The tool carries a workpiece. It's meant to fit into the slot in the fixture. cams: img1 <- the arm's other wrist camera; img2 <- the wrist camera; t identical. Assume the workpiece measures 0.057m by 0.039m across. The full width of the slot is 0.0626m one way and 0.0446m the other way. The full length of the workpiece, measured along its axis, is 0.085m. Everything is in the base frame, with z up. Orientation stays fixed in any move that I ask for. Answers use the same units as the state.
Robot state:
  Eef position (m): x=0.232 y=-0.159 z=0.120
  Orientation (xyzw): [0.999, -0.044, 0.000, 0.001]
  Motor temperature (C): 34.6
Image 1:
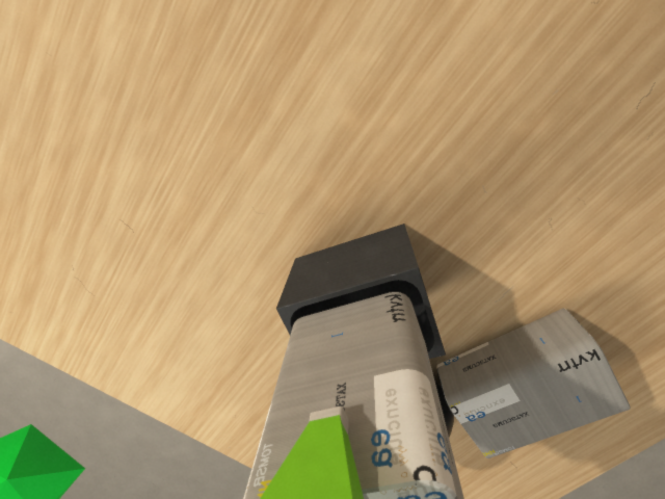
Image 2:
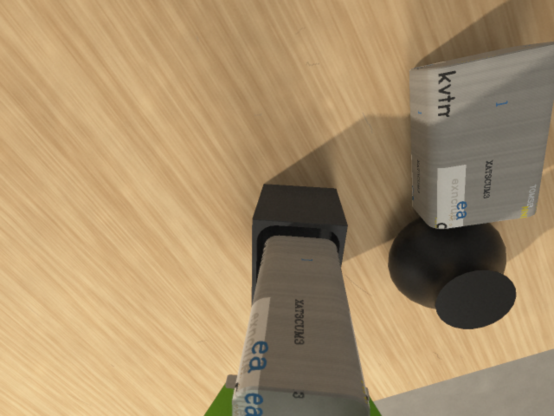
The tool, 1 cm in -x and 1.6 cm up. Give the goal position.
x=0.222 y=-0.159 z=0.136
